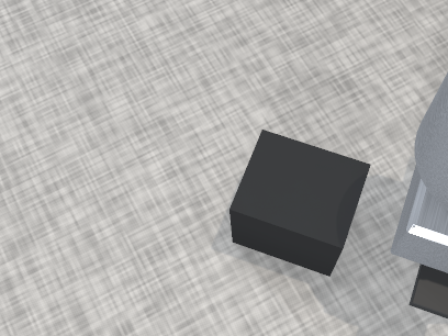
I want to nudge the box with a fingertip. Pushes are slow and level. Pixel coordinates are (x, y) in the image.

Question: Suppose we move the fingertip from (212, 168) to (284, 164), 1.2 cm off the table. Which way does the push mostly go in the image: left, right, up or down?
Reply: right

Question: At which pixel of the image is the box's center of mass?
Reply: (297, 205)

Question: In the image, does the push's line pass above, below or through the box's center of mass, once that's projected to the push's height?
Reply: Above it

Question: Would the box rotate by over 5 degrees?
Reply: Yes.
